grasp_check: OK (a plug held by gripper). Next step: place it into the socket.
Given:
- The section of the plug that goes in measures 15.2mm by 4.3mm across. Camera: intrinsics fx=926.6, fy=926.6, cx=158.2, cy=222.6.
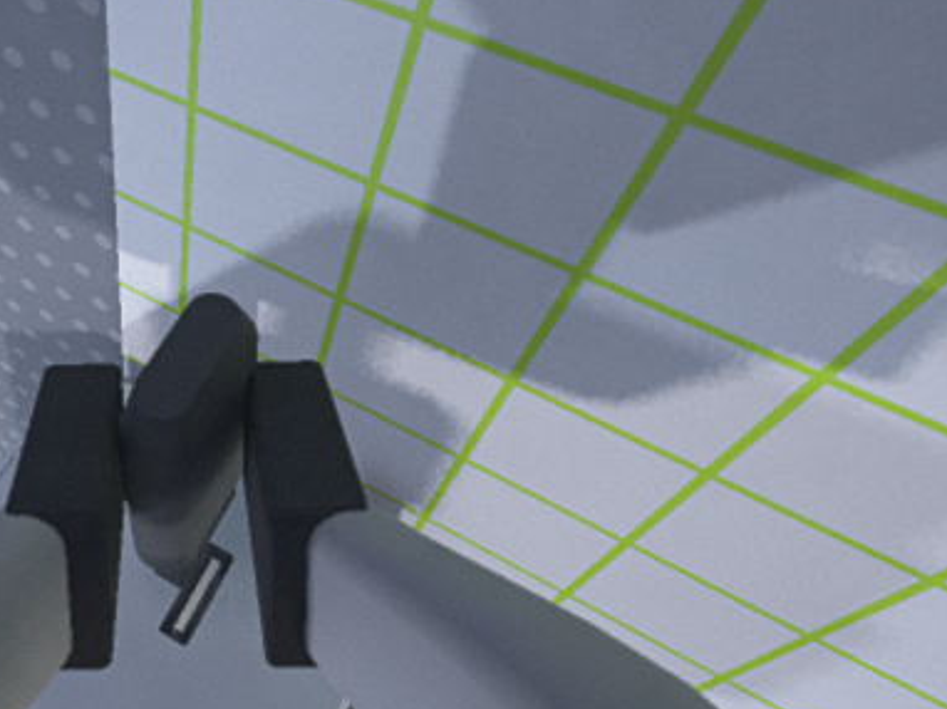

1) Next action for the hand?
It's lined up and straight, so guide it straight in.
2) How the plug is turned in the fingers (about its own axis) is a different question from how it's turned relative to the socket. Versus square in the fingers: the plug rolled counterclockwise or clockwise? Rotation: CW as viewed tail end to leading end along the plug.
Clockwise
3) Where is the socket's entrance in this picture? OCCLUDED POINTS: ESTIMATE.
(197, 592)
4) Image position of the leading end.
(195, 532)
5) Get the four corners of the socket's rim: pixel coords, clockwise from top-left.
(208, 540), (236, 556), (185, 648), (157, 630)
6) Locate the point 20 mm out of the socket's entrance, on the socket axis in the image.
(196, 545)
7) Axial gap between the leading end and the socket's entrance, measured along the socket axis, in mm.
23.8 mm
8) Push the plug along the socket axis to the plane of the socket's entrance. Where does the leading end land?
(196, 590)
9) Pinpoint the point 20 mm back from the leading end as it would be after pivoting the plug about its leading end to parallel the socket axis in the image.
(194, 469)
